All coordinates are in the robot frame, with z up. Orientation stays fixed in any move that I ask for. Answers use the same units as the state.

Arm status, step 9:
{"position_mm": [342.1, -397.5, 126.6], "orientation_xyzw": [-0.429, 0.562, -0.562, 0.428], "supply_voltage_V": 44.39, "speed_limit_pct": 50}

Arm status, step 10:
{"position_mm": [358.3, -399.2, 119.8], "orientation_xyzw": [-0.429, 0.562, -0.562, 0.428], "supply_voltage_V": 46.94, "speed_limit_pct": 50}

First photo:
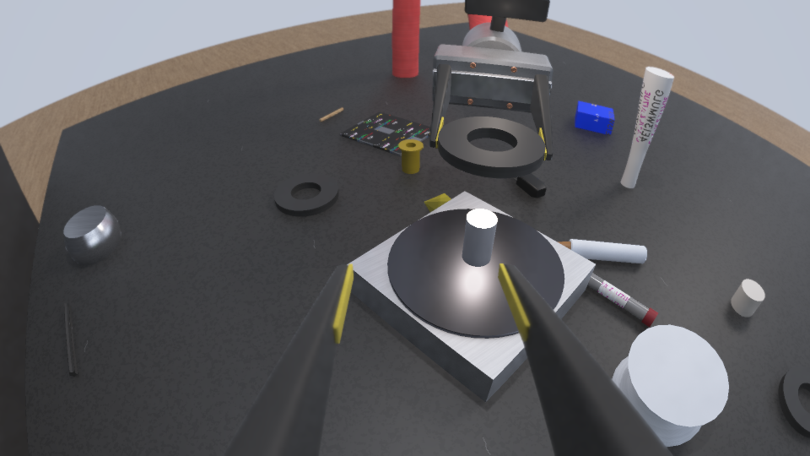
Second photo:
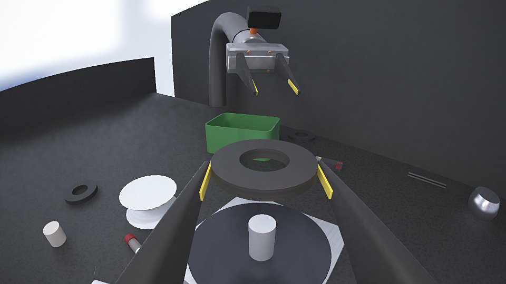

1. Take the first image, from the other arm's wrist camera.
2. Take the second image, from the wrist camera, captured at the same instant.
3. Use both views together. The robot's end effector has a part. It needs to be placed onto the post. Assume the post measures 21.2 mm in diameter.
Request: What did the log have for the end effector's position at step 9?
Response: [342.1, -397.5, 126.6]
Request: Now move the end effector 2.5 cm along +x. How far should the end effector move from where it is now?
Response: [25.0, 0.0, 0.0]
